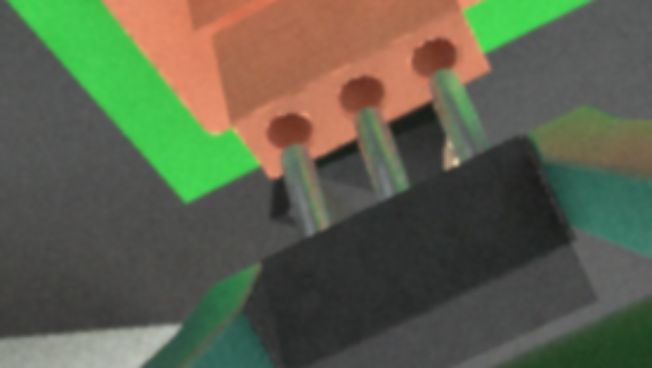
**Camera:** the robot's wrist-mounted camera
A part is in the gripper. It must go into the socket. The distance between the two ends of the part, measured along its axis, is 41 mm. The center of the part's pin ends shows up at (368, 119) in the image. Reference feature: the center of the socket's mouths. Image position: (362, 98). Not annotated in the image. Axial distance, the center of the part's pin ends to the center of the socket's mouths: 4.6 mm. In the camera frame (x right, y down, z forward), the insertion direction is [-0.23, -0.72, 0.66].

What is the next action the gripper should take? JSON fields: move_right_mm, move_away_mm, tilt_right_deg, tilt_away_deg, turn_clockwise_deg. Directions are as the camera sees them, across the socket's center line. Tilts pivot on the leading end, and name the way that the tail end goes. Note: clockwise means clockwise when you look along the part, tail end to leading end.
{"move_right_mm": 0.2, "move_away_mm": -0.2, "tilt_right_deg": 0, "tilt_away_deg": -1, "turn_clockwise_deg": 0}

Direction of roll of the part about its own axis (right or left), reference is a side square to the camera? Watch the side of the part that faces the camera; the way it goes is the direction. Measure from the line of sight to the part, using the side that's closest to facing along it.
left

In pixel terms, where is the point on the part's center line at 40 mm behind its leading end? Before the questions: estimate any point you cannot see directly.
(443, 332)

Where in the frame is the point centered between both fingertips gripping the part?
(408, 229)

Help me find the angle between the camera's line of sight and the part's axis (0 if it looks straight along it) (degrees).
43 degrees

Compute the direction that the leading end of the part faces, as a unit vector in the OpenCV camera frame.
[-0.24, -0.73, 0.64]

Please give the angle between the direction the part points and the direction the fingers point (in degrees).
35 degrees

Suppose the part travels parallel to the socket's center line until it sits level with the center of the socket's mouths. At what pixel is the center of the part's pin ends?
(361, 99)

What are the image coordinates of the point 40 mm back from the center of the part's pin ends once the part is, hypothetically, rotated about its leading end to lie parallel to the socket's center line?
(440, 328)
